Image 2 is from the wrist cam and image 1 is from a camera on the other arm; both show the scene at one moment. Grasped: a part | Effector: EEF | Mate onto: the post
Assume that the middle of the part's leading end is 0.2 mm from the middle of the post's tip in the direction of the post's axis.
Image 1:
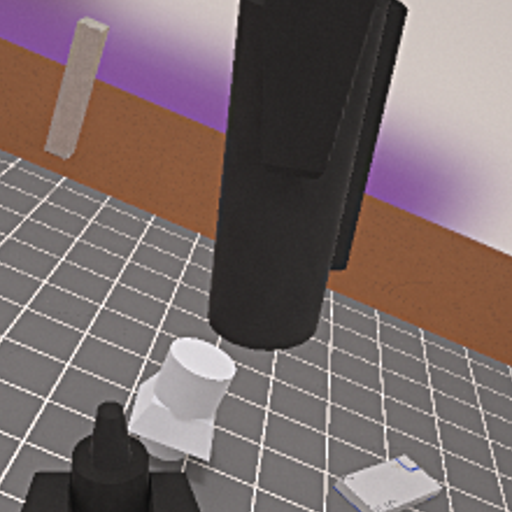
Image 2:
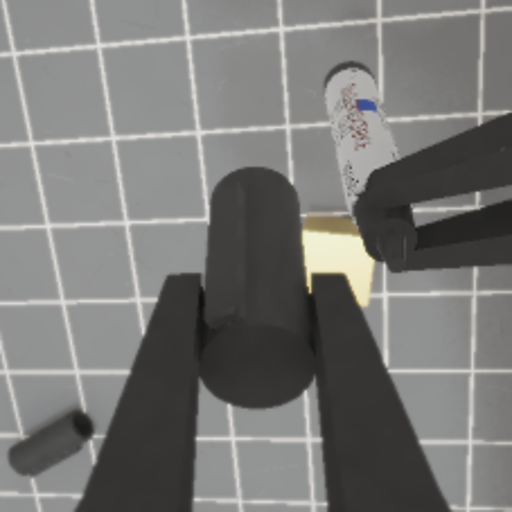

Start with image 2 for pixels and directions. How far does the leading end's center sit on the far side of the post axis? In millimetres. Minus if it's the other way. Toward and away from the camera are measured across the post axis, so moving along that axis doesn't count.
-20.1
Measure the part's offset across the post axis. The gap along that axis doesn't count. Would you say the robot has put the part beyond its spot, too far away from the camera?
No
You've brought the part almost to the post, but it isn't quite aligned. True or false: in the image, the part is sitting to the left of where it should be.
True
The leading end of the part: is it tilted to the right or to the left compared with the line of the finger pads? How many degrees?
0.0°
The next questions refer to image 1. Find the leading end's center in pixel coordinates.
(261, 320)
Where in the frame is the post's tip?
(110, 409)
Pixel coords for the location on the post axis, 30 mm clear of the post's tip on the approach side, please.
(112, 205)
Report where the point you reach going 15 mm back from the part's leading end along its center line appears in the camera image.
(276, 232)
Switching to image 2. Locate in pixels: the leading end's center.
(254, 205)
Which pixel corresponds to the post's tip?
(397, 265)
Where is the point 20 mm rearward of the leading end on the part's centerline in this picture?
(255, 266)
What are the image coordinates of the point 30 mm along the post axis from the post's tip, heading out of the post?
(424, 366)
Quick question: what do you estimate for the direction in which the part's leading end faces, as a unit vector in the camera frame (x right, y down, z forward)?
[0.01, -0.63, 0.77]
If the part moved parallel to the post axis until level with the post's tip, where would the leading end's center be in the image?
(254, 205)
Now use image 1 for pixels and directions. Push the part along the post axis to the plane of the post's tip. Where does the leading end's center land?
(261, 321)
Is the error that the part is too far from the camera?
Yes
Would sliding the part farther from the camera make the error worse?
Yes
